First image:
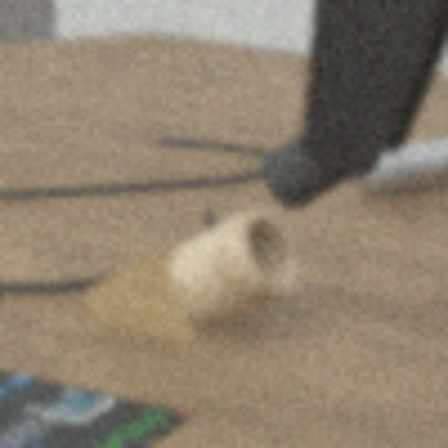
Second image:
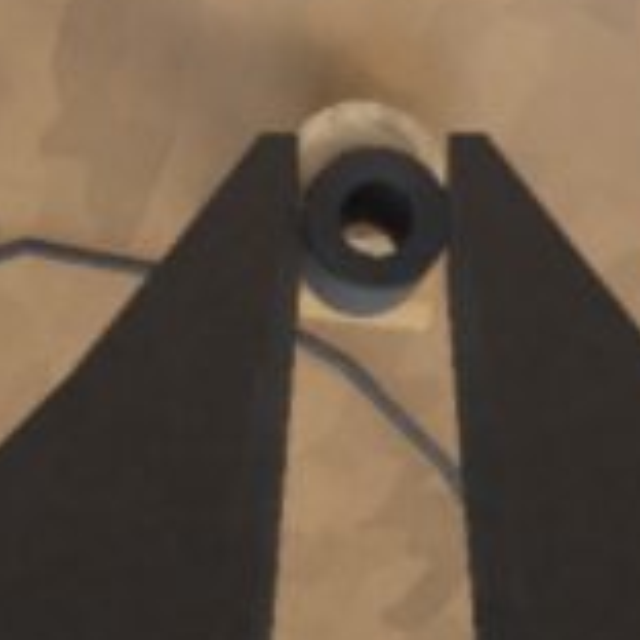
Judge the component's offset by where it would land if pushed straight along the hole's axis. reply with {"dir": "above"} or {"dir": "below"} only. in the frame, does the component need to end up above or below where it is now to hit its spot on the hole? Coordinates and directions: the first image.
{"dir": "below"}
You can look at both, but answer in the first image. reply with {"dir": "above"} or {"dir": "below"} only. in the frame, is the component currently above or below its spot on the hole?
{"dir": "above"}
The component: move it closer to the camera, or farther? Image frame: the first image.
Farther
